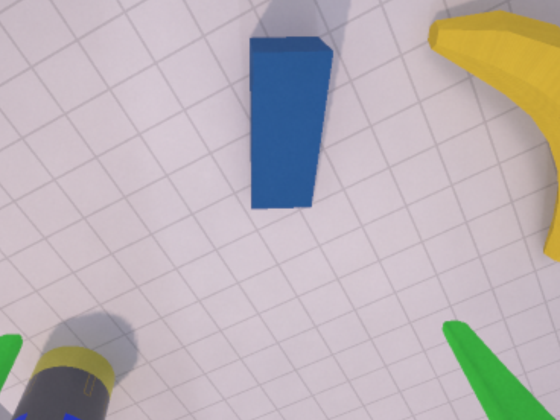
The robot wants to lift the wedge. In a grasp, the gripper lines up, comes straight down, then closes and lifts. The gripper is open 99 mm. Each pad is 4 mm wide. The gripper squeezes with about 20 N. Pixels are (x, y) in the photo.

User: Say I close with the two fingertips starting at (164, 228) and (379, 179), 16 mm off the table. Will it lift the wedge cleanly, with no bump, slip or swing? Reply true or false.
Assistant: false
